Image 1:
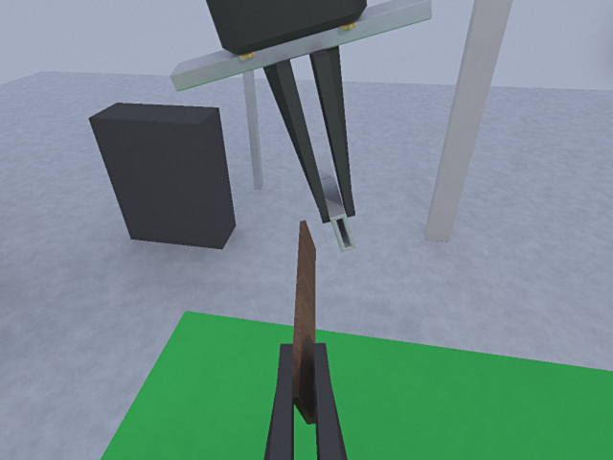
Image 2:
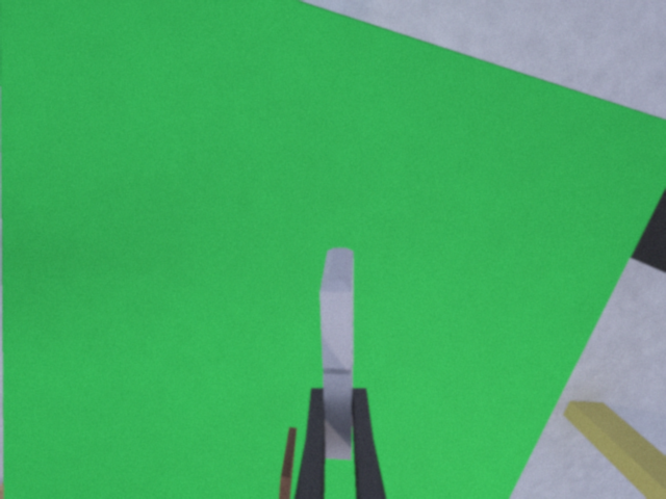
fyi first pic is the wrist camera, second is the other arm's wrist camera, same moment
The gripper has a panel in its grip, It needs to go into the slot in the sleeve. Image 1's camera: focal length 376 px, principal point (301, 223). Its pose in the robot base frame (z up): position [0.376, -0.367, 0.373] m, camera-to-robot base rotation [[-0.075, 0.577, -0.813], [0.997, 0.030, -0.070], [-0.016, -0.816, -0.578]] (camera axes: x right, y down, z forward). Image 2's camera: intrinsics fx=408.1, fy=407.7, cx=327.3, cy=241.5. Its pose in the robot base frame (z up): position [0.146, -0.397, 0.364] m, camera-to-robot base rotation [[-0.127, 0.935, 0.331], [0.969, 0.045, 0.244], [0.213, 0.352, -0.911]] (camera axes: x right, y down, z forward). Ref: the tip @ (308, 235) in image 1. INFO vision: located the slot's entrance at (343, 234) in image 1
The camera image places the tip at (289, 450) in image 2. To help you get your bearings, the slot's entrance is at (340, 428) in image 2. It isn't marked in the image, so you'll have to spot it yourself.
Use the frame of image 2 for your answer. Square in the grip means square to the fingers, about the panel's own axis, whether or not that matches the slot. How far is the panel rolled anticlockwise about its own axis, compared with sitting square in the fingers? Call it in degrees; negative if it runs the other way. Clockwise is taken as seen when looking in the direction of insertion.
+15
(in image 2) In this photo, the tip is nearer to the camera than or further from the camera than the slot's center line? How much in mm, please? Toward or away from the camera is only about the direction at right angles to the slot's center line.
5 mm nearer
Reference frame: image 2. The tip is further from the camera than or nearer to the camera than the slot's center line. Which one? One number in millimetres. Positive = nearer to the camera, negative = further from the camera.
+5
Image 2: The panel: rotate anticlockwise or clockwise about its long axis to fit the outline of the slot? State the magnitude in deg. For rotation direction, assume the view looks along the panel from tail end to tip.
1° anticlockwise
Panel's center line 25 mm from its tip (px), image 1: (306, 277)
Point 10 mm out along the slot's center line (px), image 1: (347, 249)
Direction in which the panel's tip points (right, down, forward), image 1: [0.03, -0.63, 0.77]
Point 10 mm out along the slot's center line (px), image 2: (340, 451)
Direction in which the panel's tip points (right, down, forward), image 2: [0.10, -0.91, -0.40]
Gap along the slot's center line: 2 mm
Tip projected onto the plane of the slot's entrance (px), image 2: (288, 446)
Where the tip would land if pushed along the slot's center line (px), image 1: (307, 232)
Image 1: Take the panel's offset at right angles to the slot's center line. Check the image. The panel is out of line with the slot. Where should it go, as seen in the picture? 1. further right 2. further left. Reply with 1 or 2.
1
